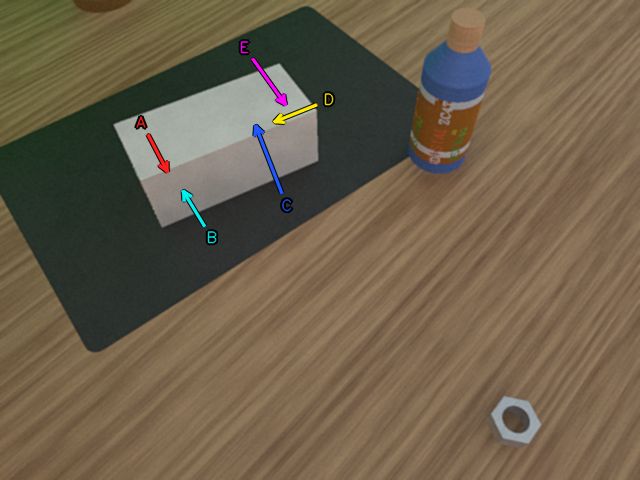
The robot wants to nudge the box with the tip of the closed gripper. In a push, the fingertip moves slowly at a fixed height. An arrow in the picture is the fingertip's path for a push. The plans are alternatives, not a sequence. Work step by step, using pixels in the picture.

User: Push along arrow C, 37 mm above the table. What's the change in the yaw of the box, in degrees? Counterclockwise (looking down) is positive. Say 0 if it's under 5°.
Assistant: Center of mass: (222, 143)
Path: (281, 192) to (255, 126)
Looking along the push, its line passes 39 mm right of the center of mass.
Pushing on the right turns it counterclockwise.
Answer: 31

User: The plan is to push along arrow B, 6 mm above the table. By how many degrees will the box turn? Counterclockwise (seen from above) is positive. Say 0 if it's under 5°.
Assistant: Center of mass: (222, 143)
Path: (204, 225) to (183, 191)
Looking along the push, its line passes 55 mm left of the center of mass.
Pushing on the left turns it clockwise.
Answer: -25

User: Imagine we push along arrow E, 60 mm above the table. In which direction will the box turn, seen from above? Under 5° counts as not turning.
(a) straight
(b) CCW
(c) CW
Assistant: Center of mass: (222, 143)
Path: (253, 59) to (285, 103)
Looking along the push, its line passes 72 mm left of the center of mass.
Pushing on the left turns it clockwise.
Answer: c
